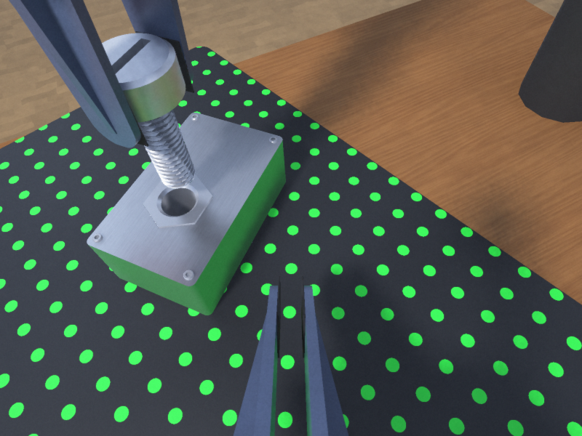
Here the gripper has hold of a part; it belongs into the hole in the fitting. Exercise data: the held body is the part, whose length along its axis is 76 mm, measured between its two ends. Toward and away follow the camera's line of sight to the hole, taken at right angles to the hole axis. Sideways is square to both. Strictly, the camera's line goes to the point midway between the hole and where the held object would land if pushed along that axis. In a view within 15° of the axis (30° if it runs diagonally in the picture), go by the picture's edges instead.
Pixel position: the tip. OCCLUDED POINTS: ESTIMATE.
[178, 175]

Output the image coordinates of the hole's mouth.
[177, 199]

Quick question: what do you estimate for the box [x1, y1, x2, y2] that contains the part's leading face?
[162, 163, 194, 188]

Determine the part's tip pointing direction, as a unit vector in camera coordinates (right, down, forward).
[0.04, 0.56, 0.83]

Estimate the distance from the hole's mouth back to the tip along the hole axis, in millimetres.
18

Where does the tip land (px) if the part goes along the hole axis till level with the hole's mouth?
[186, 194]
